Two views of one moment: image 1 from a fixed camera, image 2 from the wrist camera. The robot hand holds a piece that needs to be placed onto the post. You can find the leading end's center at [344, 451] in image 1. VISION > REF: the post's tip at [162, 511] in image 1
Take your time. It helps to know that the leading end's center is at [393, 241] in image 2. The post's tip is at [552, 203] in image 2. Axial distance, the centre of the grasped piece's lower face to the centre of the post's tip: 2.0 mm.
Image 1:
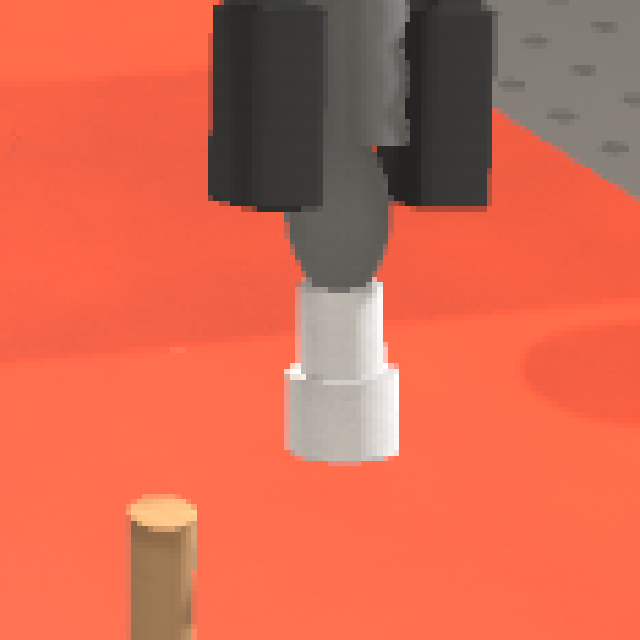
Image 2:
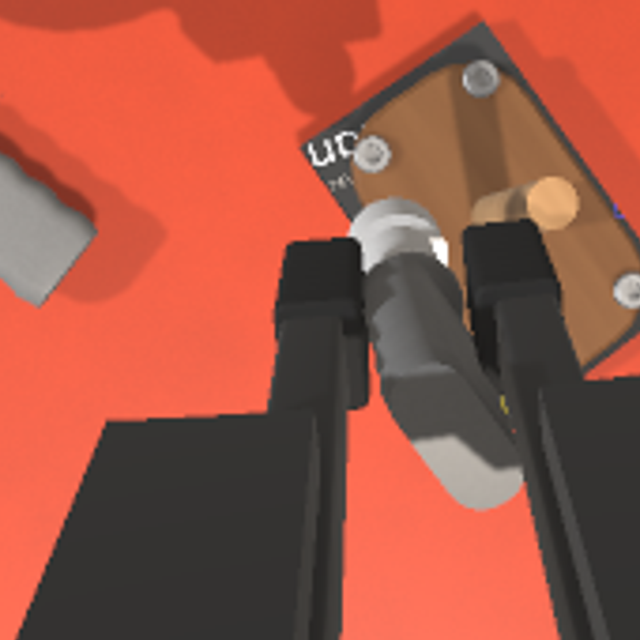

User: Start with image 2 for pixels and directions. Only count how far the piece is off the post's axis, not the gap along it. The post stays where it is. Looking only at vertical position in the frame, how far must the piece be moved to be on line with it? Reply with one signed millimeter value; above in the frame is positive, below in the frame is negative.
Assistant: +5.0 mm

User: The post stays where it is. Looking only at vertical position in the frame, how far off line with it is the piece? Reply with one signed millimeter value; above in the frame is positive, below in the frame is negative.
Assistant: -5.0 mm

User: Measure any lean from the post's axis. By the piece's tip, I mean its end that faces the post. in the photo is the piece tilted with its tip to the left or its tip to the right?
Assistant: right

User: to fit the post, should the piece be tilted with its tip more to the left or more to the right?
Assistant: left

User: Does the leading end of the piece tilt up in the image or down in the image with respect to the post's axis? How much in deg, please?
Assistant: up, 17°

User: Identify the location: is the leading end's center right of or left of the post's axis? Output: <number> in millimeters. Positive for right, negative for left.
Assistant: -22.2
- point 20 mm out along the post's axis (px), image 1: [164, 350]
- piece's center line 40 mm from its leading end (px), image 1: [335, 95]
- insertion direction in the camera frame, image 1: [0.05, 0.93, 0.37]
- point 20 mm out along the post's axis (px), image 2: [591, 194]
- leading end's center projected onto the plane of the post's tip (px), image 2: [391, 242]
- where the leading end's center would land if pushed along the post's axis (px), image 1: [343, 466]

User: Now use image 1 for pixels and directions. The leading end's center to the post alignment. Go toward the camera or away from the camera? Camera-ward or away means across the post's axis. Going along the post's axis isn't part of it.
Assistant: toward

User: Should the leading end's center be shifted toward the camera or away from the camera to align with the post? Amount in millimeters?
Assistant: toward, 11.8 mm
